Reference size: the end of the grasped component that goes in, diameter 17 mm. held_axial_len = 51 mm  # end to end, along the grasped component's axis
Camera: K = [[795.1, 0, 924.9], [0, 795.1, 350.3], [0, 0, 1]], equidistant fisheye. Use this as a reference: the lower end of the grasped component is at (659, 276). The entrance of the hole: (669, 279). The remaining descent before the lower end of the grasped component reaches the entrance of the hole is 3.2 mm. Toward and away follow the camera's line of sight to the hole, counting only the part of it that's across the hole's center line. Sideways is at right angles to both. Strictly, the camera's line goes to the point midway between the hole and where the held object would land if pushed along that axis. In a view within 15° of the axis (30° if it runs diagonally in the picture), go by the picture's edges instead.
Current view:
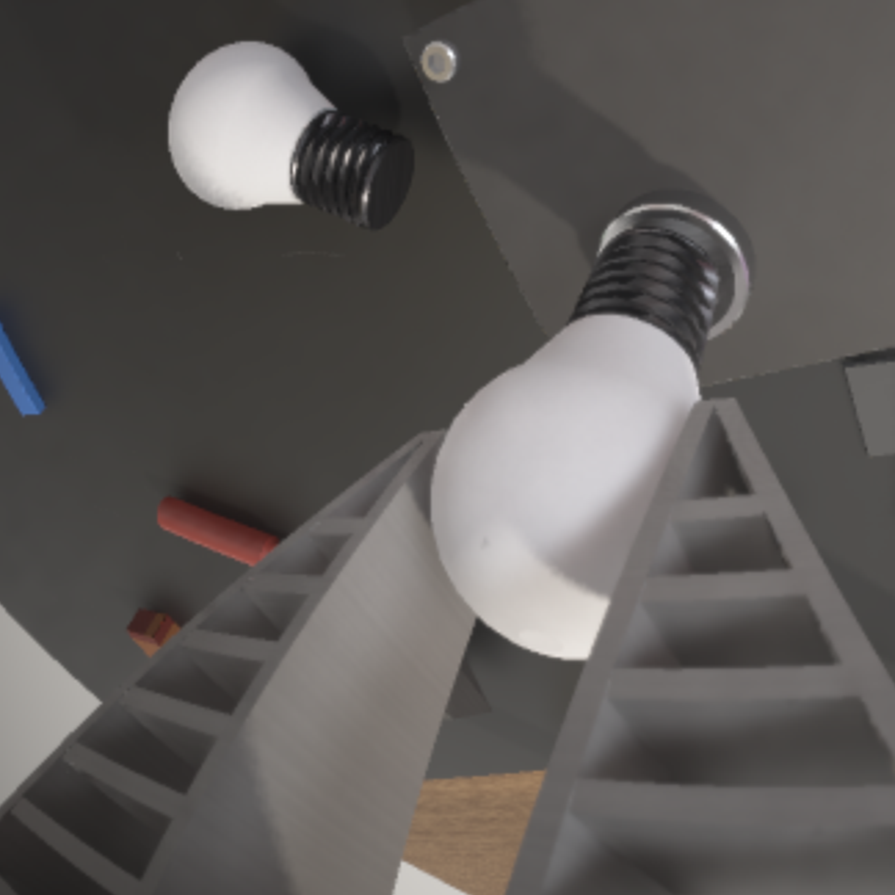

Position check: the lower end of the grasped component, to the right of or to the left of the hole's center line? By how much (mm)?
Left, 1.4 mm
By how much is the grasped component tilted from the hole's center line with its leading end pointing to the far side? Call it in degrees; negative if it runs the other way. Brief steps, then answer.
If it were straight, the grasped component would be seen about 34° from end-on
It's seen about 42° from end-on
Its back end leans 42 - 34 = 8° to the far side, so its leading end points to the near side
Answer: -8
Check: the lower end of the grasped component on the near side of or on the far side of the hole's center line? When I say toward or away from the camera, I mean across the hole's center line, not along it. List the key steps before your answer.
Leading end at (659, 276), hole at (669, 279)
Gap along the axis ≈ 3.2 mm
Pushed straight in, it lands at (666, 264)
Its miss has a component of 11.0 px to the near side
Scale that way ≈ 6.28 px/mm
Offset = 11.0 / 6.28 = 1.8 mm
Answer: Near side
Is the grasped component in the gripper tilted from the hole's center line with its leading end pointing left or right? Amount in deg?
Left, 5 deg
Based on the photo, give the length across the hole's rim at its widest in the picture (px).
133 px
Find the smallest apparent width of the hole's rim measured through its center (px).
112 px
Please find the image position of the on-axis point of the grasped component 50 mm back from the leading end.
(542, 635)
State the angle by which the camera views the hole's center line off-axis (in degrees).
34 deg
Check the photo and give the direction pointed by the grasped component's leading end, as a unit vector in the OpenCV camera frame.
[-0.01, -0.69, 0.72]
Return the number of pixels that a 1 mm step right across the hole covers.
7.4
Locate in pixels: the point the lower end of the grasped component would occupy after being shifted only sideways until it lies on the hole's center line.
(663, 291)
